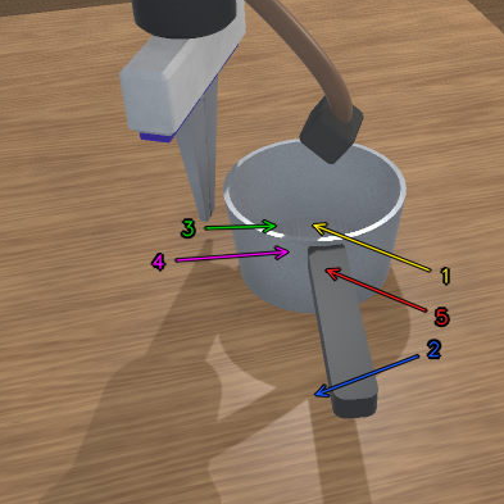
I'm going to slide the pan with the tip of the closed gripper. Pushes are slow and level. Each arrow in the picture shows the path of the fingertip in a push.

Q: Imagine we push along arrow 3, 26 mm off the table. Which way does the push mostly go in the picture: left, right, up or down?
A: right

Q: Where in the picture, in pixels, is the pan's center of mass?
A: (316, 240)

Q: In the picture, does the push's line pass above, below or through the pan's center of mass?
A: Above it

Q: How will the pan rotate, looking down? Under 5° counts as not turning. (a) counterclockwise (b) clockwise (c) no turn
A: b
